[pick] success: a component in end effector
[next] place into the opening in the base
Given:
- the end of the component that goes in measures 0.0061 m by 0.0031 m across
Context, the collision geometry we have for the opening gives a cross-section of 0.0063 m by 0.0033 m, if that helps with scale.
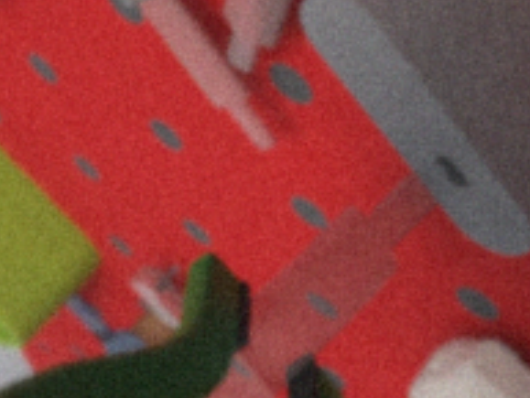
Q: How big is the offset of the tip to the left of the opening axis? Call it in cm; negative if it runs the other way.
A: 0.18
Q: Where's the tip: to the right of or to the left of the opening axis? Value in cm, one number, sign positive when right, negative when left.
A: -0.18
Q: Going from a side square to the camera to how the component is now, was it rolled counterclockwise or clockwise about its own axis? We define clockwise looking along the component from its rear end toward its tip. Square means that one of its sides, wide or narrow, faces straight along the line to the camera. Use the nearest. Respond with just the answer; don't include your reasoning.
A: clockwise
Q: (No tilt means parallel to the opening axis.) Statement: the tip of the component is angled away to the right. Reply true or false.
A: true
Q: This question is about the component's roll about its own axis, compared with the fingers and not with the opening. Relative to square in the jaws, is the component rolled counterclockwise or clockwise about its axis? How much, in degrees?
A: Can't tell exactly from this view: somewhere between 13 degrees clockwise and 17 degrees counterclockwise. I'd look again from closer, or from another side.
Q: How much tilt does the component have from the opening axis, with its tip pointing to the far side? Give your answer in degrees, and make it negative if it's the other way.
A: 3
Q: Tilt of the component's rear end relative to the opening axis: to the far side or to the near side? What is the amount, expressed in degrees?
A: 3 degrees to the near side
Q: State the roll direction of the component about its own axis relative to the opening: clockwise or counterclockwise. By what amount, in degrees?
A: Unclear from this view: somewhere between 26 degrees clockwise and 4 degrees counterclockwise. I'd look again from closer, or from another side.
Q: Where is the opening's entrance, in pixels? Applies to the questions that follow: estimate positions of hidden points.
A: (452, 172)
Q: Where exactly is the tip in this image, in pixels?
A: (427, 185)
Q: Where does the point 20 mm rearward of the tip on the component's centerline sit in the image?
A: (344, 268)
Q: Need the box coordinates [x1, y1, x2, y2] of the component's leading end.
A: [413, 169, 440, 201]
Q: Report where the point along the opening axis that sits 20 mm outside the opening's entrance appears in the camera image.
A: (380, 266)
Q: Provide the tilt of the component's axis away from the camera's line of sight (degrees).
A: 56
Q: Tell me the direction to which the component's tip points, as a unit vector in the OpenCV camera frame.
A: [0.66, -0.60, 0.44]
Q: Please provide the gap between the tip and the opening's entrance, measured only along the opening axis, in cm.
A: 0.44
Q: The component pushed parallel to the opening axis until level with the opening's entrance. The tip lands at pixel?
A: (442, 166)
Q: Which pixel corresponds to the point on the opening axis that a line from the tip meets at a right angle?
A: (437, 192)
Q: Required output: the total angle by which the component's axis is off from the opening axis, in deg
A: 7
